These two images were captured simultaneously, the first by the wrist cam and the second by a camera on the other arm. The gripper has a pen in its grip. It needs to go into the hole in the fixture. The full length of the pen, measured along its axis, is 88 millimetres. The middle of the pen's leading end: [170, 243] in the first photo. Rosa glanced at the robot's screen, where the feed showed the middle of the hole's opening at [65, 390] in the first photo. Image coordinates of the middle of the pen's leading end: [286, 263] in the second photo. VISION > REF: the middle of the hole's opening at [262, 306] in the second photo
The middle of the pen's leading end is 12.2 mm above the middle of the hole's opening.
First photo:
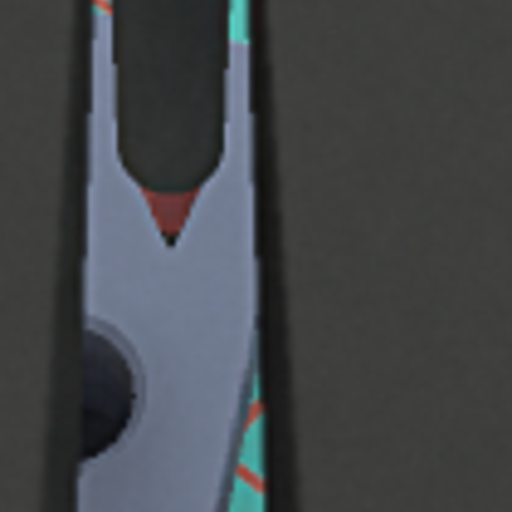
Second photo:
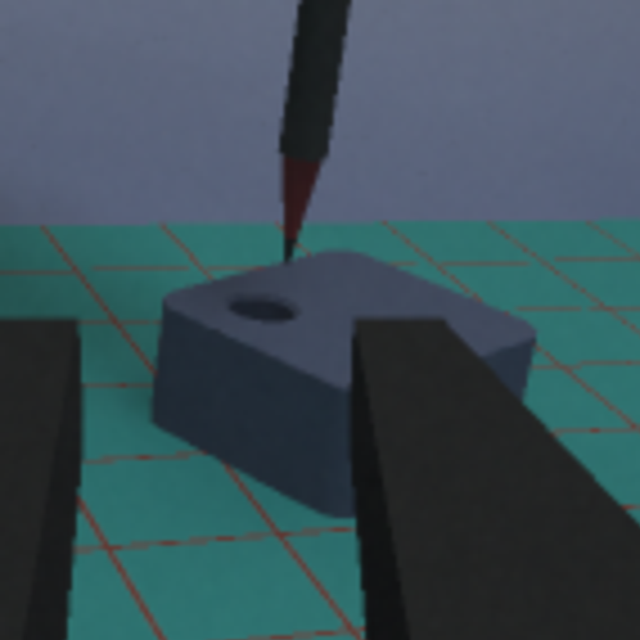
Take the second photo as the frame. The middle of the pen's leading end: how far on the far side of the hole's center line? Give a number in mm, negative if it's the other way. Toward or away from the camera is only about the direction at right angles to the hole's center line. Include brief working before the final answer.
The second photo: leading end at [286, 263], hole at [262, 306]
The first photo: leading end at [170, 243], hole at [65, 390]
Let g be the gap along the axis, d the offset away from the second photo's camera, and s the offset to the right in the second photo
s ≈ 3.0 mm
In the second photo it looks 7.4 mm out along the axis: 0.93 g + 0.36 d = 7.4
In the first photo it looks 9.4 mm across the axis (right is positive): -0.95 d - 0.32 s = 9.4
Solving: g = 12.2 mm, d = -10.9 mm
So: -10.9
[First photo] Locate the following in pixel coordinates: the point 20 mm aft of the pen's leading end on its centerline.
[170, 133]
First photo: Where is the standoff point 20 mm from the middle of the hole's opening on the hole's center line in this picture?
[55, 299]
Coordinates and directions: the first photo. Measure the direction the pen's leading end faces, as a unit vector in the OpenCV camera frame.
[0.00, 0.56, 0.83]
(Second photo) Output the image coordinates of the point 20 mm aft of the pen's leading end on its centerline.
[304, 142]
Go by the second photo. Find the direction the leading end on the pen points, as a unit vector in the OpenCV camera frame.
[-0.12, 0.90, 0.42]
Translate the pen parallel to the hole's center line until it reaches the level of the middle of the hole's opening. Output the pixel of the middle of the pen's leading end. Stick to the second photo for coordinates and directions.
[276, 333]
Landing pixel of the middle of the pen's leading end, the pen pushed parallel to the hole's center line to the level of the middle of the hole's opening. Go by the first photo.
[170, 299]
